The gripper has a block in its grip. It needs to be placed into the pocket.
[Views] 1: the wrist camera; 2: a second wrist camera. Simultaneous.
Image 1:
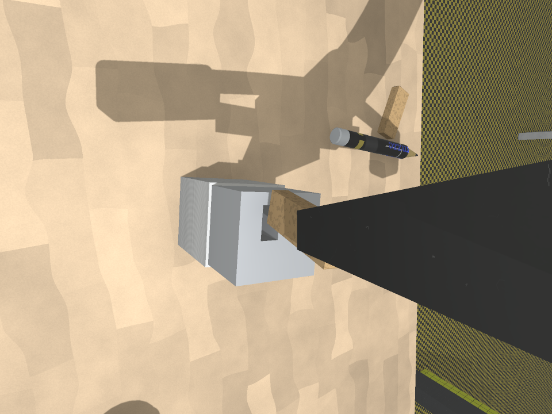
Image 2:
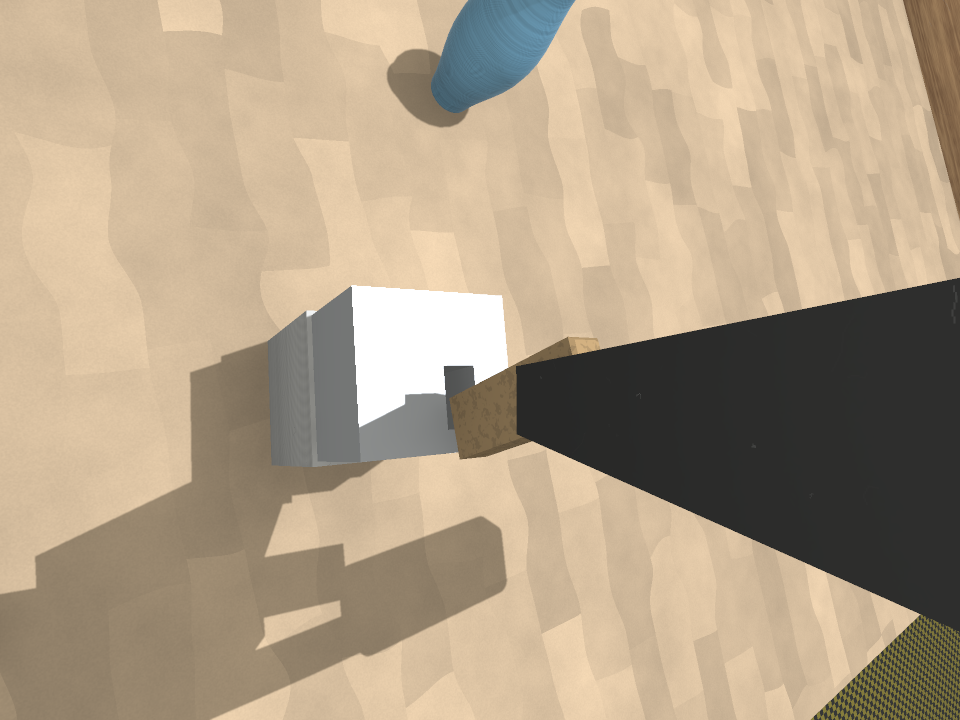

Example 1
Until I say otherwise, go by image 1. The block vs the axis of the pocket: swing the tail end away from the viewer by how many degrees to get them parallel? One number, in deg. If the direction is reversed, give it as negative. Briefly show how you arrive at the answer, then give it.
If it were straight, the block would be seen about 33° from end-on
It's seen about 33° from end-on
Its tail end leans 33 - 33 = 0°
=> 0

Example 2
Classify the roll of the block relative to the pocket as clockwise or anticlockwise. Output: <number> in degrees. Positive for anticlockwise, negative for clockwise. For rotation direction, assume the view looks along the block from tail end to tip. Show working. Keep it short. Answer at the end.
Across its tip, its midline runs from (274, 220) to (279, 191)
Matched to the pocket, that would run from (274, 220) to (279, 191)
So it's rolled about 0°
=> 0

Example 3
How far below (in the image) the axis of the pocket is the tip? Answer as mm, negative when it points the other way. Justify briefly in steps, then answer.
Tip at (276, 206), pocket at (270, 223)
Gap along the axis ≈ 3.2 mm
Pushed straight in, it lands at (273, 205)
Its miss has a component of 17.8 px toward the top of the picture
Scale that way ≈ 1.9 px/mm
Offset = 17.8 / 1.9 = 9.4 mm
=> -9.4

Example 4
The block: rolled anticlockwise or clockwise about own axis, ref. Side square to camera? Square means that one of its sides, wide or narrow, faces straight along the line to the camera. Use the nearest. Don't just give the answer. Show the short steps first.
Across its tip, its midline runs from (274, 220) to (279, 191)
Square to the camera, that would run from (268, 218) to (285, 193)
So it's rolled about 29° anticlockwise
=> anticlockwise
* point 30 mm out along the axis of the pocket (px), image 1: (304, 234)
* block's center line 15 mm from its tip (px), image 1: (290, 215)
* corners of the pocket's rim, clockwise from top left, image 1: (263, 205), (280, 205), (277, 240), (260, 241)
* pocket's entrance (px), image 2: (461, 396)
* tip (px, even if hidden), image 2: (466, 428)
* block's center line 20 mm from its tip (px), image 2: (506, 411)
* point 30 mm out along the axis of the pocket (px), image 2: (519, 386)
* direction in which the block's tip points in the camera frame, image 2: [-0.55, 0.33, 0.77]
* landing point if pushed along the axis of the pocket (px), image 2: (460, 428)
